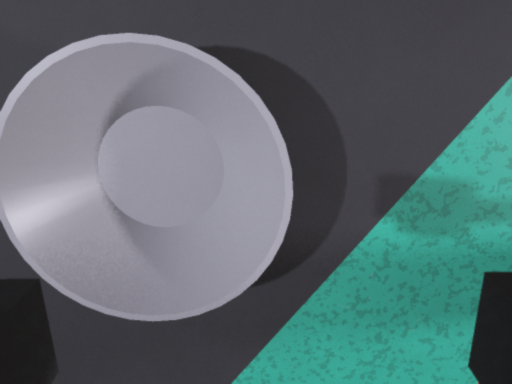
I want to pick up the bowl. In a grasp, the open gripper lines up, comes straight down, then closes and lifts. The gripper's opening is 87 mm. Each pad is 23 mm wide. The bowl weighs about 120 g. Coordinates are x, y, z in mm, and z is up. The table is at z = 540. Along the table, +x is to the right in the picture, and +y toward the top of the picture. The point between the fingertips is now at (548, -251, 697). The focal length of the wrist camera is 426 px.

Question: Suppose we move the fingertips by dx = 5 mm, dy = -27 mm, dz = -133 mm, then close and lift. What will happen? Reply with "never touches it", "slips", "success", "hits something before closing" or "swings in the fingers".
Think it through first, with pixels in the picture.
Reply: Open fingertips: (186, 210) and (352, 207)
Their height above the table: 23 mm
Way in: clear.
The fingers overlap it by 21 mm from their tips.
Width at the pads: 25 mm
Once gripped, the pads press on it about 20° from head-on.
Weight: about 120 g
Center of mass: (155, 177), 60 mm horizontally from the middle of where it's gripped
That's more twist than the pads can resist.
Answer: swings in the fingers

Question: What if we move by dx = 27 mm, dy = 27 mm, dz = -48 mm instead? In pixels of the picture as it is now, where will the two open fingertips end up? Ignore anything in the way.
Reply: (205, 143) and (503, 138)
